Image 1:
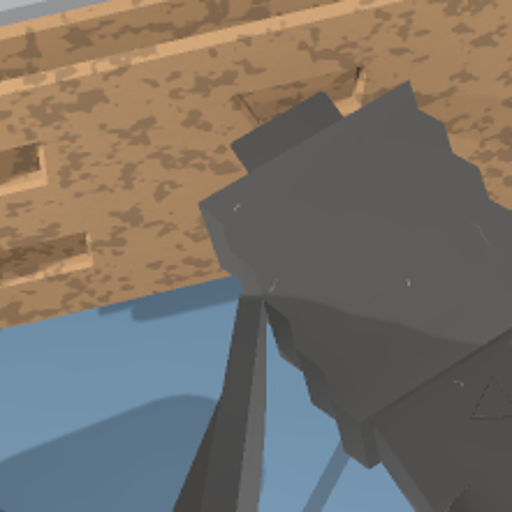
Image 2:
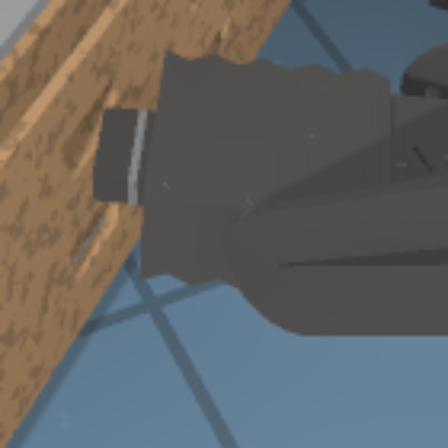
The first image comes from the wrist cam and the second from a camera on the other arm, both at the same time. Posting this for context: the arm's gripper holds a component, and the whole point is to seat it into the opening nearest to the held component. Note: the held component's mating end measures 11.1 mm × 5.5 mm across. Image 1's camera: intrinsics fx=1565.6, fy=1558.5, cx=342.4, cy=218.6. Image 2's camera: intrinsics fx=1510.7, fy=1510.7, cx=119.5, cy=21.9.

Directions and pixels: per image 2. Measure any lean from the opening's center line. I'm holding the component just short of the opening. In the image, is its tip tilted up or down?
Down
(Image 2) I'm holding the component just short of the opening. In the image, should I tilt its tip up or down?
Up
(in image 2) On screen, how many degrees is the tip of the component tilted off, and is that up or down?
14.6°, down
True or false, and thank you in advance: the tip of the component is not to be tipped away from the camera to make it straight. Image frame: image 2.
False
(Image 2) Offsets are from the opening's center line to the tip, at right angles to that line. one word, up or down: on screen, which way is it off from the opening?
down
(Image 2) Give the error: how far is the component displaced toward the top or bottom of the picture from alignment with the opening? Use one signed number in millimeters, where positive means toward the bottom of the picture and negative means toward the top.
+3 mm
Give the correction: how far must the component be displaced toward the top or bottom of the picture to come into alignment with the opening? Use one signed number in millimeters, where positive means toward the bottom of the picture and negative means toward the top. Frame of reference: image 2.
-3 mm
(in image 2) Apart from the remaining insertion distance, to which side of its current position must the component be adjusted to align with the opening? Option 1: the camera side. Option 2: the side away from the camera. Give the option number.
2
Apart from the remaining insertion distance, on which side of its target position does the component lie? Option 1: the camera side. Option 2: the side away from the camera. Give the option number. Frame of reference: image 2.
1
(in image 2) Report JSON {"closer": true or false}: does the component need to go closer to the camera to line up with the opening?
{"closer": false}
